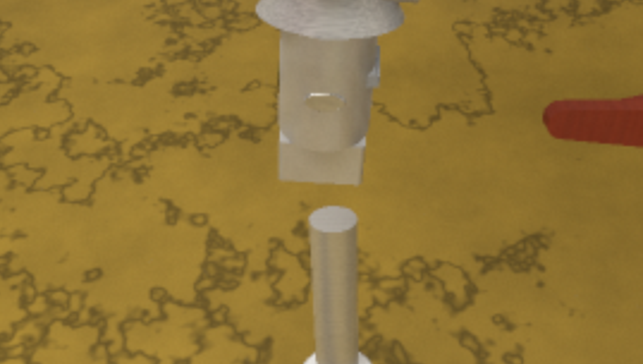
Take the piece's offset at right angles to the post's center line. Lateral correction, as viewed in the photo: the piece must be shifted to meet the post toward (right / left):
Right
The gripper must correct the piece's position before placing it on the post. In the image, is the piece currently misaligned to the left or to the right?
To the left
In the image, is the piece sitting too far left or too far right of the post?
Left
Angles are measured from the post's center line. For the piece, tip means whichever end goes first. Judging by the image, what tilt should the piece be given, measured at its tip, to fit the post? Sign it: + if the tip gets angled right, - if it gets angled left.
4.1°
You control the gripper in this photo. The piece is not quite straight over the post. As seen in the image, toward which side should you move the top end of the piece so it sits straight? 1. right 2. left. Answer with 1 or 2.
2
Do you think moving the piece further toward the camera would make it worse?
Yes
